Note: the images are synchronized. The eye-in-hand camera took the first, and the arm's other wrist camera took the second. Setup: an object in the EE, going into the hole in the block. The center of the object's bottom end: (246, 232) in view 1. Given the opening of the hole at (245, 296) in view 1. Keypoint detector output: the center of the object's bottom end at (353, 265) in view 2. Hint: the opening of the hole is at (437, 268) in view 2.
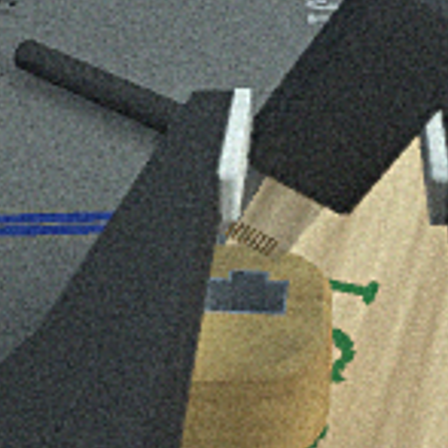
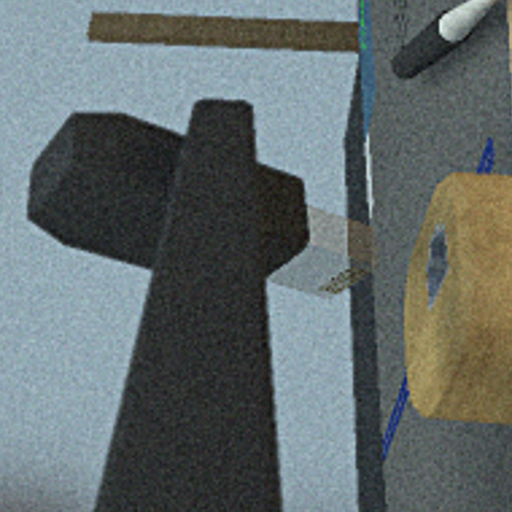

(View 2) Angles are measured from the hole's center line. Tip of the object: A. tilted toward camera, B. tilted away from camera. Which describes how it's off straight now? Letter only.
B
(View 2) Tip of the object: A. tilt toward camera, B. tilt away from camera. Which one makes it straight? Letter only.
A
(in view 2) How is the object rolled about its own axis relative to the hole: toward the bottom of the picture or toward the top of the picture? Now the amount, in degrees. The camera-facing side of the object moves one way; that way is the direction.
1° up
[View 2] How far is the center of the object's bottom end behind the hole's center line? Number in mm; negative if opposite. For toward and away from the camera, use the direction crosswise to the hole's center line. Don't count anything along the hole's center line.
-1
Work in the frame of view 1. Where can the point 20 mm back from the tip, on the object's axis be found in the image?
(317, 144)
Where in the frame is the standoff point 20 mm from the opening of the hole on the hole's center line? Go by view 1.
(243, 187)
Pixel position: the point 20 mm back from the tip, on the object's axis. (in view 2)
(242, 229)
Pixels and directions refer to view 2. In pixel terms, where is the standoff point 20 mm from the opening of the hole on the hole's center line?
(302, 259)
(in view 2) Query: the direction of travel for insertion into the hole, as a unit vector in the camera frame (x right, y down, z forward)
[0.99, 0.06, -0.08]
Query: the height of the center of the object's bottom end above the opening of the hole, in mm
12
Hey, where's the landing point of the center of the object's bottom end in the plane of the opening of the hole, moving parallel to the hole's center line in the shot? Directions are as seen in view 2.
(437, 270)
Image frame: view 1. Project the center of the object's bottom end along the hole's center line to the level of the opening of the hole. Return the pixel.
(248, 298)
